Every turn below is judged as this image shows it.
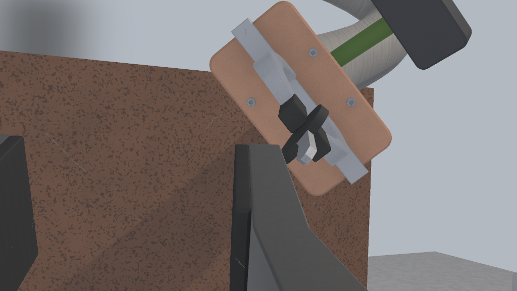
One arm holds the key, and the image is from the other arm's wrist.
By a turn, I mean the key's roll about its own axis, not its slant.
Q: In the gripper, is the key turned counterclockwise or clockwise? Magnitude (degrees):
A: counterclockwise, 13°
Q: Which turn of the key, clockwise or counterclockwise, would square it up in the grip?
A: clockwise
